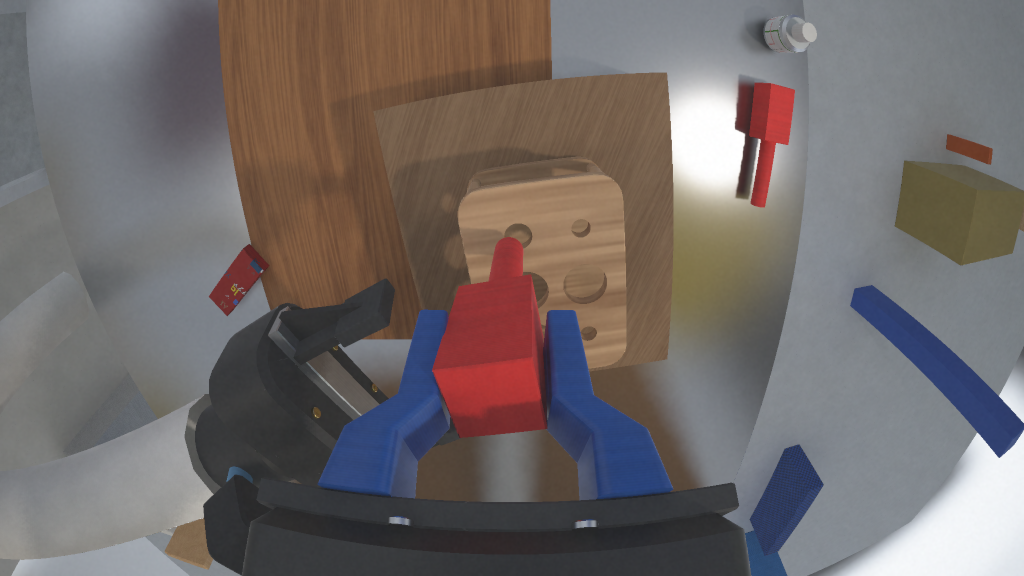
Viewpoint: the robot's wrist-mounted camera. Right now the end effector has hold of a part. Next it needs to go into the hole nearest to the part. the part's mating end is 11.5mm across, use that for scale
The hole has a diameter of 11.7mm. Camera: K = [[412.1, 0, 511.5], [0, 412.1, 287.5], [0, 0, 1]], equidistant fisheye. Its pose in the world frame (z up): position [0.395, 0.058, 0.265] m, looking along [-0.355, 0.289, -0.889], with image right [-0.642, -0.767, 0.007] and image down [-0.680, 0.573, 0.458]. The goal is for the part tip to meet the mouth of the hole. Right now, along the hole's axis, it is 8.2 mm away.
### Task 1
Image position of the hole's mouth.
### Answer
[518, 236]
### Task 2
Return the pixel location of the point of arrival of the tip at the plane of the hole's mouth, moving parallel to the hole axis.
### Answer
[509, 243]
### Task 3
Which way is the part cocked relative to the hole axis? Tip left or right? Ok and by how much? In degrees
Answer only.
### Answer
right, 2°
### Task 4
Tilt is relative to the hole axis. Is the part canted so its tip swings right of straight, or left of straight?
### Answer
Right
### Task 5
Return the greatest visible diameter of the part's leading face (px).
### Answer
29 px
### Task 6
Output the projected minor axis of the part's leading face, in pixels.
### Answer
26 px
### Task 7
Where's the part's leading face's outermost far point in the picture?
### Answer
[509, 263]
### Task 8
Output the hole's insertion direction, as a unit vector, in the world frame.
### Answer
[0.00, 0.00, -1.00]
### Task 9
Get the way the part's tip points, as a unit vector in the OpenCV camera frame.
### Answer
[0.04, -0.46, 0.89]
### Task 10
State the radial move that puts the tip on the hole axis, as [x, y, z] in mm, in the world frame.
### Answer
[-0.2, -4.8, 0.0]
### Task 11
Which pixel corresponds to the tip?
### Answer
[509, 250]
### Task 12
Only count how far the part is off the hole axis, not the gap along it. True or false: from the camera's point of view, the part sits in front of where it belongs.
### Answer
False
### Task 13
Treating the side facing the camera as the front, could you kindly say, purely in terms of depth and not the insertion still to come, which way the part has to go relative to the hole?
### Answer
Toward the front
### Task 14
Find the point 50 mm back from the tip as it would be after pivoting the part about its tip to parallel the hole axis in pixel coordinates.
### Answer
[509, 314]
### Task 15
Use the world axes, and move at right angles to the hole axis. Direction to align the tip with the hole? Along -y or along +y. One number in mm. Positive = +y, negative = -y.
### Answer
-5
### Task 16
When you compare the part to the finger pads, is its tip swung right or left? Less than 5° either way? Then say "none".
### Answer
none
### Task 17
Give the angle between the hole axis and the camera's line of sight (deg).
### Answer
20°
